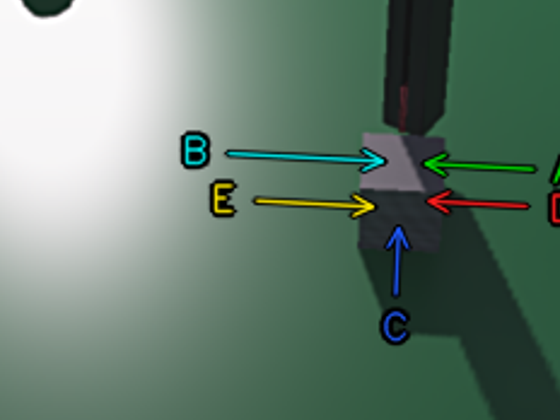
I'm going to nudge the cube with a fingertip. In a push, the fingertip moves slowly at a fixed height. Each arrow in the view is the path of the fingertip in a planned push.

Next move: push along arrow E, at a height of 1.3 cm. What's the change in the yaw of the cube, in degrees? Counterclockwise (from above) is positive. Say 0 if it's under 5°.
30
